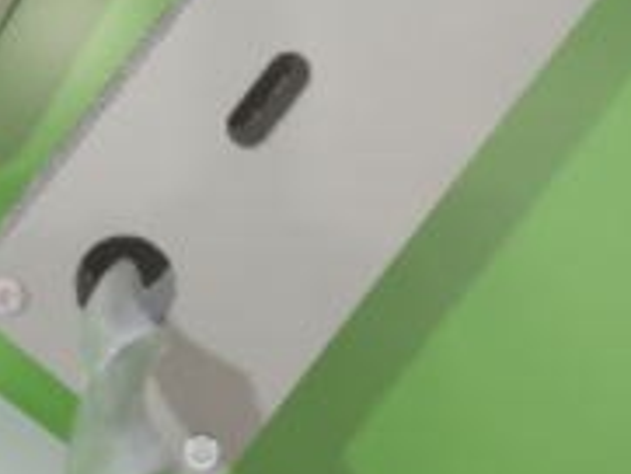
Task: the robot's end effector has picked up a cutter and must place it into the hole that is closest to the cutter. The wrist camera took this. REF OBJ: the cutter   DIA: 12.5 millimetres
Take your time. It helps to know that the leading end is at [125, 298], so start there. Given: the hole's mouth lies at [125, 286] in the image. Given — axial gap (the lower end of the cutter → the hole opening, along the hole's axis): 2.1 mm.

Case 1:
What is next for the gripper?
It's lined up and straight, so slide it straight in.
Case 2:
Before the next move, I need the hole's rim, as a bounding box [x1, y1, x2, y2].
[74, 234, 176, 338]
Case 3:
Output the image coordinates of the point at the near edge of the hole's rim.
[125, 234]
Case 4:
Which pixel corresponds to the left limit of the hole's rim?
[74, 285]
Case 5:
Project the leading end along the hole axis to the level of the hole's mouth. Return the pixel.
[125, 293]
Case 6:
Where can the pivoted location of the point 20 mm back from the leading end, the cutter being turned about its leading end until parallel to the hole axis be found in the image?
[124, 355]
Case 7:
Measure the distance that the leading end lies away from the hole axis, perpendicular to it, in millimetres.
1.1
